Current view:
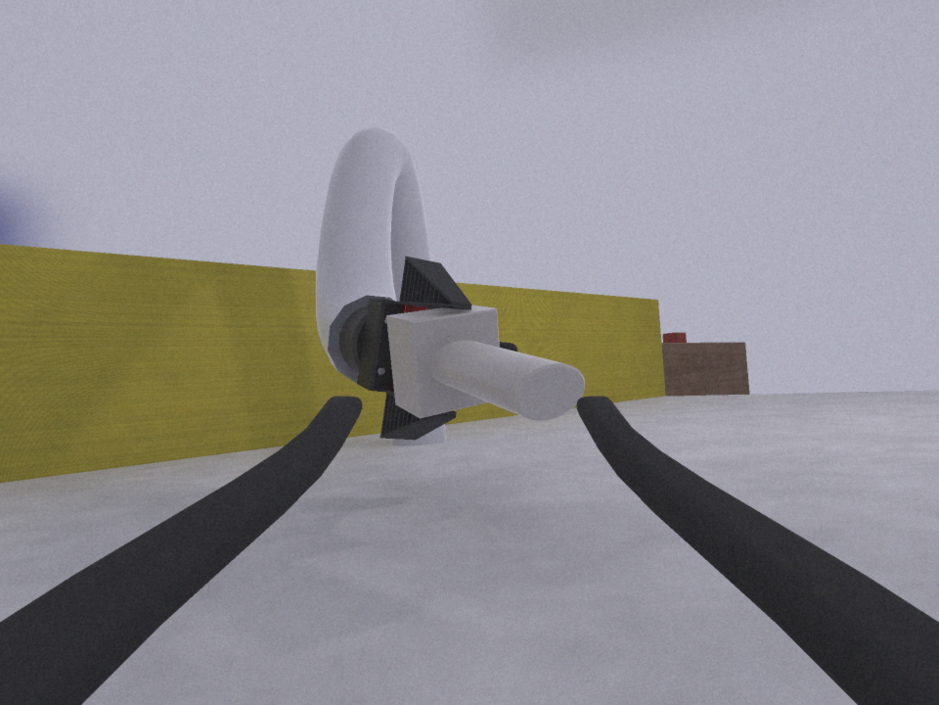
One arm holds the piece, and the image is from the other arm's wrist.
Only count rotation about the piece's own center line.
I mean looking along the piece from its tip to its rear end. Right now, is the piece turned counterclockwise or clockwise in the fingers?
Counterclockwise
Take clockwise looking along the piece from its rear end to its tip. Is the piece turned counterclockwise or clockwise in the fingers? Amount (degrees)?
Clockwise, 15.7°
